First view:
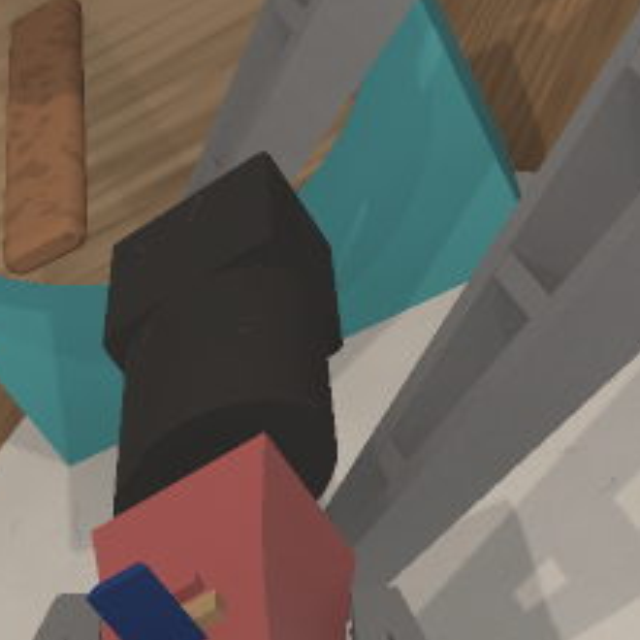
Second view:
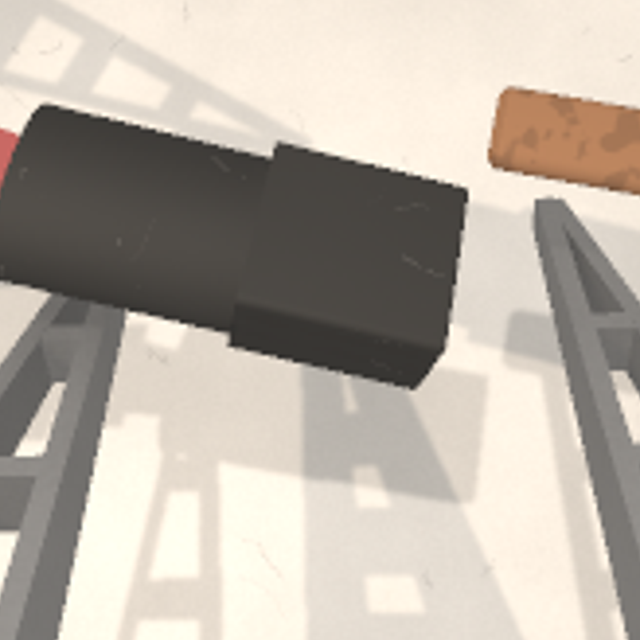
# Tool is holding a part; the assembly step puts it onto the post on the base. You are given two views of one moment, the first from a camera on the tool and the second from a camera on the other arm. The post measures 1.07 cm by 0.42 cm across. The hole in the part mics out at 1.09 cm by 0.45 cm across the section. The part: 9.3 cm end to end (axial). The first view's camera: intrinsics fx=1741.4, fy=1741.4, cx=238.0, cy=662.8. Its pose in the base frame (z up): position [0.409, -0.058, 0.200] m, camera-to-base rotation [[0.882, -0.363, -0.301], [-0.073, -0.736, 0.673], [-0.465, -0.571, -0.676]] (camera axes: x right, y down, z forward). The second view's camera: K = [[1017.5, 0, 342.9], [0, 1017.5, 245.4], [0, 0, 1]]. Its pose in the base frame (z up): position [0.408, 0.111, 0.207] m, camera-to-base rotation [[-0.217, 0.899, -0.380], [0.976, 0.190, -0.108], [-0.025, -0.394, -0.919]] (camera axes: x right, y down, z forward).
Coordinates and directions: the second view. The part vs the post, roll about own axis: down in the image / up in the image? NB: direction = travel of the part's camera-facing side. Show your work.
Across its leading end, its midline runs from (429, 373) to (453, 214)
Matched to the post, that would run from (428, 375) to (455, 210)
So it's rolled about 5° up in the image
=> Up

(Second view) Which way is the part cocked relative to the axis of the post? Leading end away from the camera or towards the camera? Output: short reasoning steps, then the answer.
If it were straight, the part would be seen about 90° from end-on
It's seen about 80° from end-on
Its tail end leans 90 - 80 = 10° towards the camera, so its leading end points away from the camera
=> Away

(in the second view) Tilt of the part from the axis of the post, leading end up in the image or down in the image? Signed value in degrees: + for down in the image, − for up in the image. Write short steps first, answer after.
Leading end at (442, 290)
50 mm back along its center line: (24, 189)
If it were straight, that would be at (43, 211)
The difference has a component of 23.0 px up in the image
At about 8.35 px/mm, that's 23.0 / 8.35 = 2.8 mm
Its tail end leans asin(2.8 / 50) = 3° that way, so its leading end points down in the image
=> 3
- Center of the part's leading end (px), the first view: (222, 249)
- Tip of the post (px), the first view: (45, 252)
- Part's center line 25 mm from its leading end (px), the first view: (222, 352)
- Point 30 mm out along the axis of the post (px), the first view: (44, 420)
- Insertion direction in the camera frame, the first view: [-0.07, -0.74, 0.67]
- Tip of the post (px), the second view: (493, 125)
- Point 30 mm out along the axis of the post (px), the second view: (246, 81)
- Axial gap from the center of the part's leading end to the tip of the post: 2.1 mm
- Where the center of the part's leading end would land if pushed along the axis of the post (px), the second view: (460, 294)
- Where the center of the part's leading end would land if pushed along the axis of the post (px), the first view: (220, 238)
